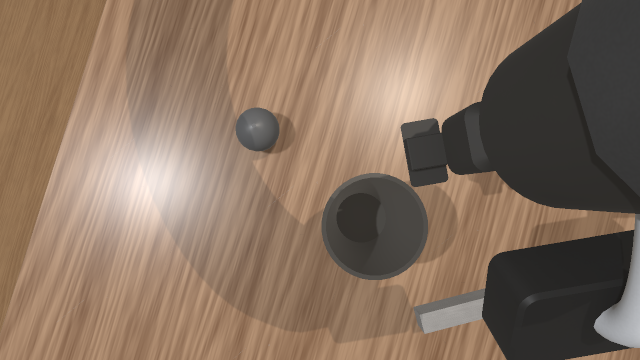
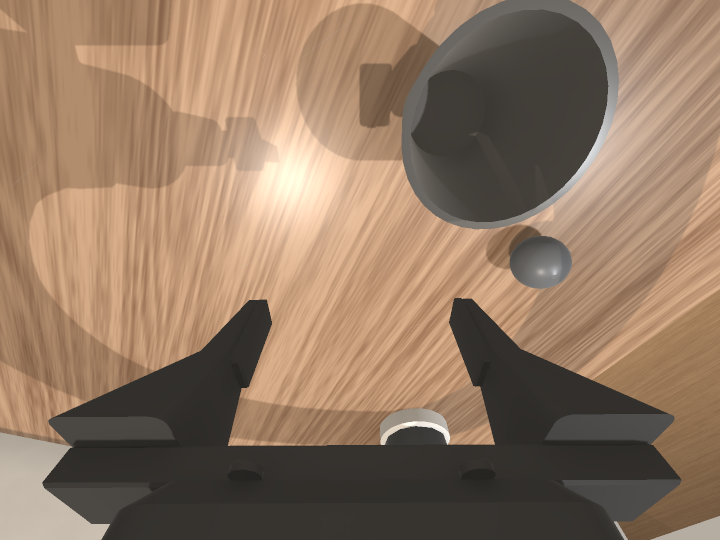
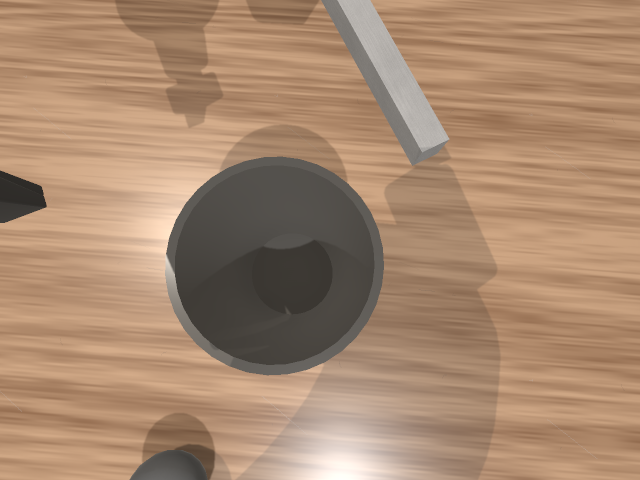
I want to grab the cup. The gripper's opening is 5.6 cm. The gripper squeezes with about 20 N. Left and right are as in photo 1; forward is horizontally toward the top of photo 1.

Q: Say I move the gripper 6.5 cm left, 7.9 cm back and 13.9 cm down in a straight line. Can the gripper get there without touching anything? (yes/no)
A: no
